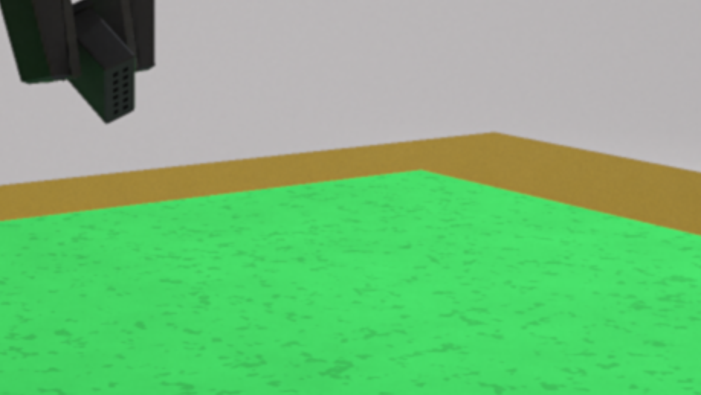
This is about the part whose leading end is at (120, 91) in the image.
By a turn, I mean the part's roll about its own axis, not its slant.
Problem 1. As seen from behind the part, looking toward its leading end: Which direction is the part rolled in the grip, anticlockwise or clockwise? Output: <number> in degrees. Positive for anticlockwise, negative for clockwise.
-26
